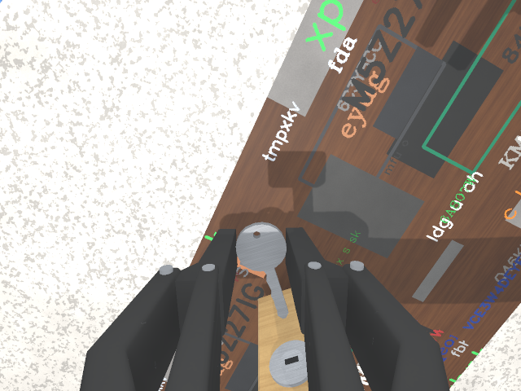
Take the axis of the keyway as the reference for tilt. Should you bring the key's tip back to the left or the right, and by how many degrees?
The right, 3°
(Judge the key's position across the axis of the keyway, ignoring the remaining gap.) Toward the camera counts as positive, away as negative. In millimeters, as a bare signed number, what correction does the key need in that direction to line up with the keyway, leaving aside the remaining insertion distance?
21
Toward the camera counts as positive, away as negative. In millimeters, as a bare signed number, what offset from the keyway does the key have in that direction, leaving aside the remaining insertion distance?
-21
